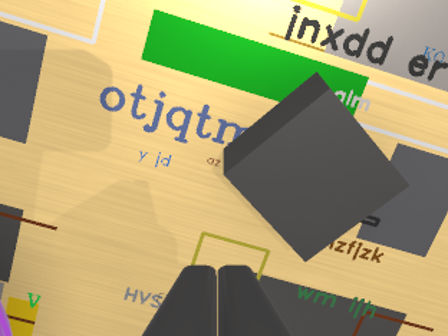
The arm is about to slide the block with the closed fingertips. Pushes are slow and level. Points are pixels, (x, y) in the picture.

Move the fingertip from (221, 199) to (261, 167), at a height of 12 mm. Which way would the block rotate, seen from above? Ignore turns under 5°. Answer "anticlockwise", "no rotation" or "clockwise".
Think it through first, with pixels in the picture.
In the picture, it goes mostly right.
The center of mass is at (311, 166). Projected to the push's height, it's at (309, 161).
The push's line passes above the center of mass.
Pushing right, above the center of mass, turns it clockwise.
Answer: clockwise
